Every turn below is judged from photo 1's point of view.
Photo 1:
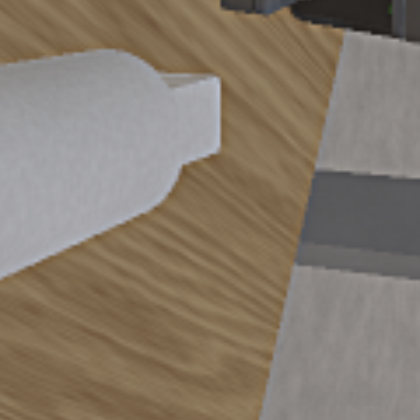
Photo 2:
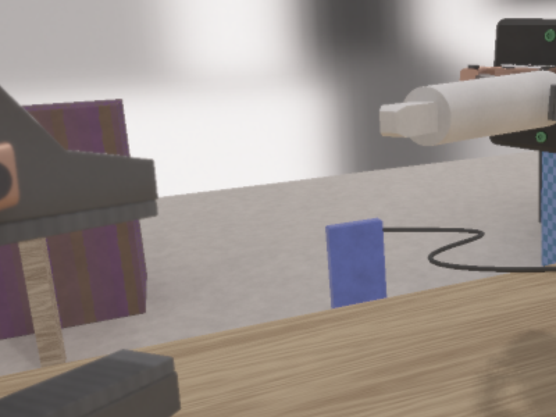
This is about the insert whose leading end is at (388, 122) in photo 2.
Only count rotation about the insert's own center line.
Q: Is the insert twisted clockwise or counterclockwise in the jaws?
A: Clockwise
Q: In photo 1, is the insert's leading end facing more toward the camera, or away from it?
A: Away
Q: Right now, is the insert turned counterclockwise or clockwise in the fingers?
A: Clockwise
